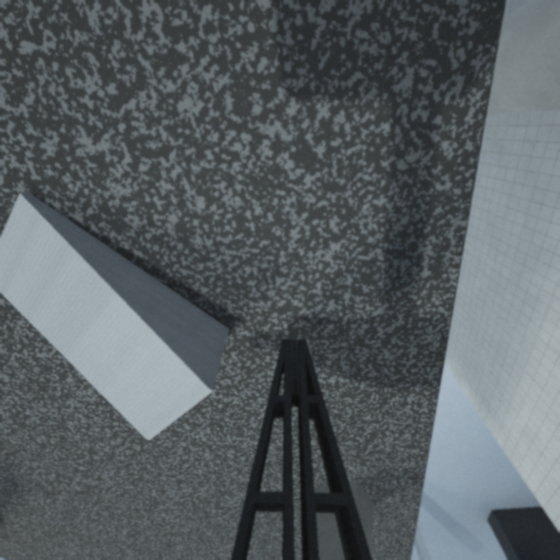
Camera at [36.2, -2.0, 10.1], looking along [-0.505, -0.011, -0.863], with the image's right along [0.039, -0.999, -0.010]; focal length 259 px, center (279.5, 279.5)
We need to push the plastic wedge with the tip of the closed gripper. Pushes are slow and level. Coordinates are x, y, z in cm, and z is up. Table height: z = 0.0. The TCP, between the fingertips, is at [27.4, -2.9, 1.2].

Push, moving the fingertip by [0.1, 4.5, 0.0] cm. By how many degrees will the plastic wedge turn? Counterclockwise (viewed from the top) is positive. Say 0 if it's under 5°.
0

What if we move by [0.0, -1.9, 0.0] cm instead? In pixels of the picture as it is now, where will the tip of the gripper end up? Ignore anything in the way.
[332, 348]

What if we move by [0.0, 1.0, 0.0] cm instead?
[271, 346]

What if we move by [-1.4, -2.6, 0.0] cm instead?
[343, 369]
